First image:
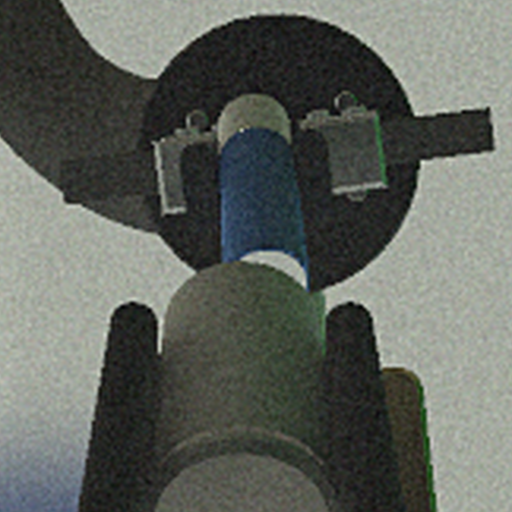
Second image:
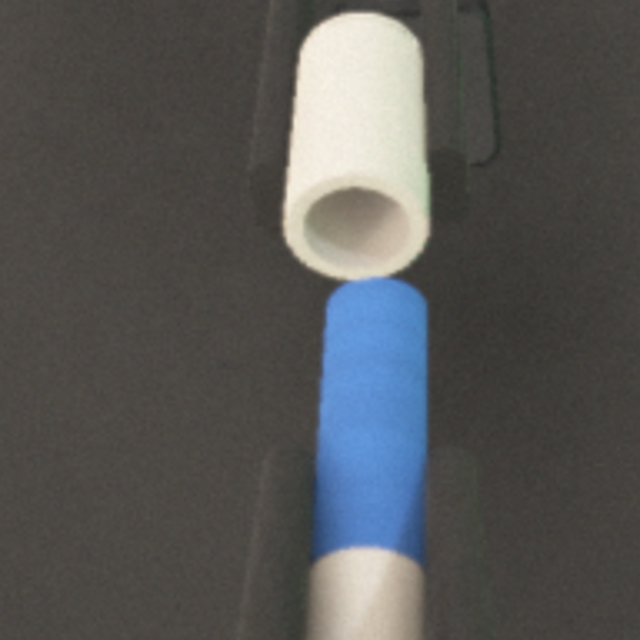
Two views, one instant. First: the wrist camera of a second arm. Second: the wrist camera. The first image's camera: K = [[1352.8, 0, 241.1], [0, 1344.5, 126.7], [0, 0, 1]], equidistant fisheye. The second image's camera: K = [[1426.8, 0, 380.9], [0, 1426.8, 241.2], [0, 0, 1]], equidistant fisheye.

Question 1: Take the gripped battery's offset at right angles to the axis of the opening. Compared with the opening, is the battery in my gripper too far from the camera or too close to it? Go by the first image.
It's too far from the camera.
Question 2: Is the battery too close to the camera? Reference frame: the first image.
No.
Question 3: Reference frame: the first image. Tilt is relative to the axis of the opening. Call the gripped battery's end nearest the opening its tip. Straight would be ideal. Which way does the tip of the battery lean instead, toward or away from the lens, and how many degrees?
Away from the lens, 5°
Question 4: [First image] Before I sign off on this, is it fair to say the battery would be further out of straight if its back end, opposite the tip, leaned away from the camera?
No
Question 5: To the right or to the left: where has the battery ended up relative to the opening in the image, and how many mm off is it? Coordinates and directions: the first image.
To the right, 3.0 mm
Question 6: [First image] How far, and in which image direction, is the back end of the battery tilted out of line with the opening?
2° to the left
